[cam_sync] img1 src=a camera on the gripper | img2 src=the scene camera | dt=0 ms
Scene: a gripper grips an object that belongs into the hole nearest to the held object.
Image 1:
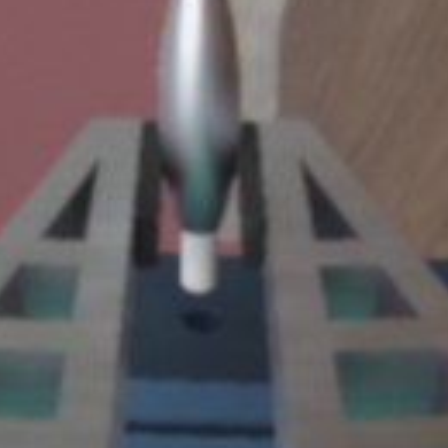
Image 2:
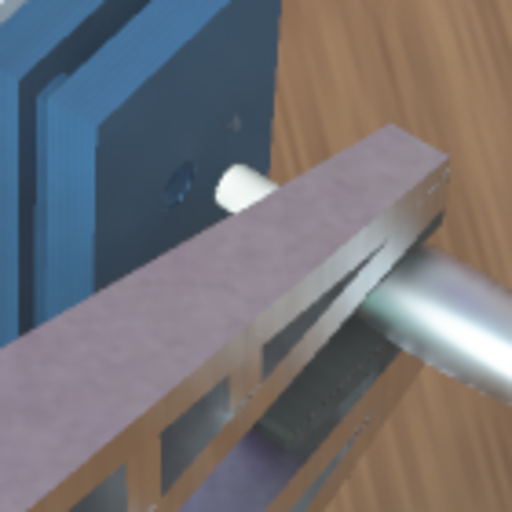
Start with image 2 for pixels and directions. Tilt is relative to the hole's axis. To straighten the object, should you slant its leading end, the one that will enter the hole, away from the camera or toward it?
toward
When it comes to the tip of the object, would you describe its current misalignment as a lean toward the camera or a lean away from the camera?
Away
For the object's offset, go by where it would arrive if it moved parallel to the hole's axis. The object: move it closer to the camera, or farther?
Closer
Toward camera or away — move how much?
1.0 mm toward the camera.
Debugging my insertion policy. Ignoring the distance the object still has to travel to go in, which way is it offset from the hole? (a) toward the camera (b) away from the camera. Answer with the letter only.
b
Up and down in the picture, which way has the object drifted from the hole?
Up
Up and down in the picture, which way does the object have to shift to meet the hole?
Down
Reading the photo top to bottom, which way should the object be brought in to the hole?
Toward the bottom
